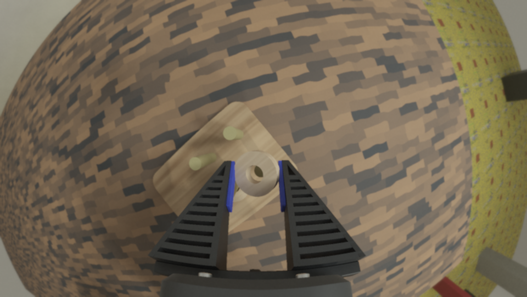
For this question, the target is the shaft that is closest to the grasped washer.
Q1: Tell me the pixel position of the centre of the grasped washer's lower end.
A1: (258, 172)
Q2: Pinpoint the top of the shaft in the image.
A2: (261, 170)
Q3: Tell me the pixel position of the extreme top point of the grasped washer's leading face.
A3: (258, 150)
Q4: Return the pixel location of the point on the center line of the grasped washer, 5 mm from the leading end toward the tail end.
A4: (255, 174)
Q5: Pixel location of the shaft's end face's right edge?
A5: (267, 170)
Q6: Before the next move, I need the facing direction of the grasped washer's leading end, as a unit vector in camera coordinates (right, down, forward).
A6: [0.35, -0.08, 0.94]
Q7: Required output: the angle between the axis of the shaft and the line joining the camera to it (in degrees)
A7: 9°
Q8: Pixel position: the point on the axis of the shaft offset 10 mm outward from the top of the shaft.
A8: (260, 173)
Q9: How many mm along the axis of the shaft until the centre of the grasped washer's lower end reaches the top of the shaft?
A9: Hard to tell from nearly end-on: roughly 1 to 14 mm. A look from the side would settle it.
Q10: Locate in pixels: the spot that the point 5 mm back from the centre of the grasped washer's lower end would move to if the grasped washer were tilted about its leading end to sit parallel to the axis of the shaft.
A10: (258, 173)
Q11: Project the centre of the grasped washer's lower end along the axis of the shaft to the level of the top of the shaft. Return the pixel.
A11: (258, 171)
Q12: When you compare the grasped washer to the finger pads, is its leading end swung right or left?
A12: right
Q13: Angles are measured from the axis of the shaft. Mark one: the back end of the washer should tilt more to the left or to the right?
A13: right
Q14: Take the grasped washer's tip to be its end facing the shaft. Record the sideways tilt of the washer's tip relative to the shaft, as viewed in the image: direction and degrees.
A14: Right, 20°
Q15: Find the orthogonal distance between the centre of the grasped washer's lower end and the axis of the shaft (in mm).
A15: 1 mm
